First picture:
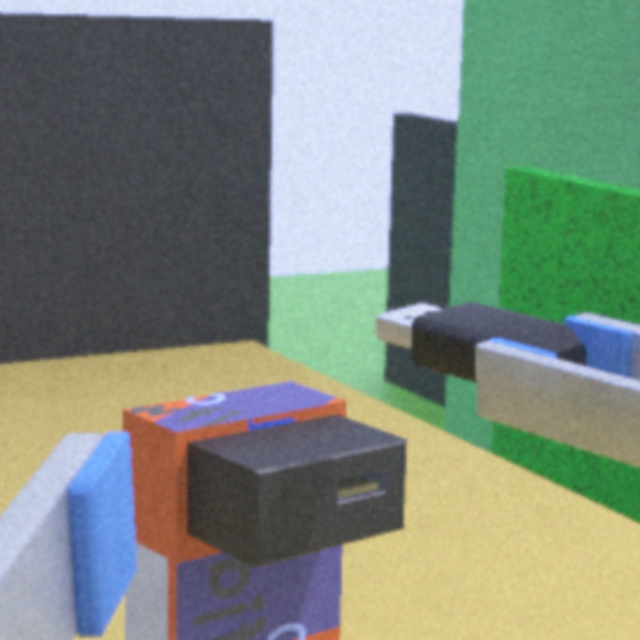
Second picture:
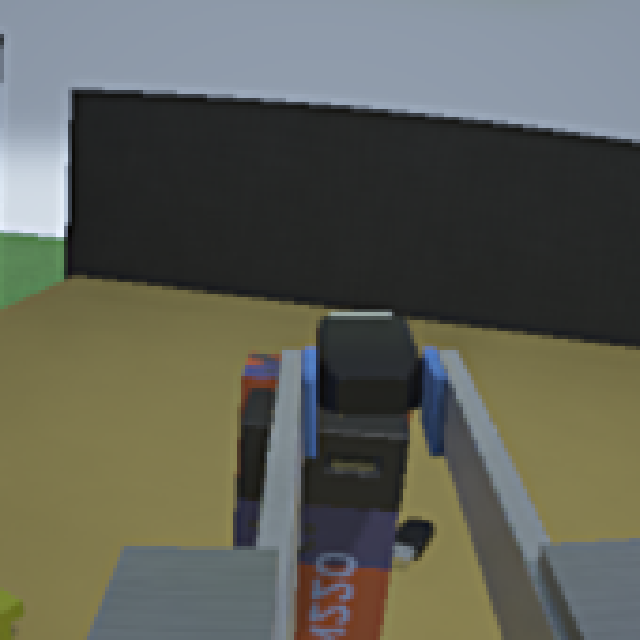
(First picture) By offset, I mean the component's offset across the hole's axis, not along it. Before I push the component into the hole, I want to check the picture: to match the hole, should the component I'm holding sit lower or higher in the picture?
lower
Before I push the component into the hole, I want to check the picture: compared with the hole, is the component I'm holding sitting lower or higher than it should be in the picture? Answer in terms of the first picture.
higher
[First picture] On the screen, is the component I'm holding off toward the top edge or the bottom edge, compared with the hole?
top
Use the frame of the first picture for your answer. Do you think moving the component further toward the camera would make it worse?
Yes
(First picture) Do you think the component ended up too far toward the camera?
Yes
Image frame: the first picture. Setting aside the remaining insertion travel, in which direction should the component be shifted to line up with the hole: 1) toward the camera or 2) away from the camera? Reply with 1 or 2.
2
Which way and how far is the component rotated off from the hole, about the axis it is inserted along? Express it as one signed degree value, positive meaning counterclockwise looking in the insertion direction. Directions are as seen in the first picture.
+4.8°
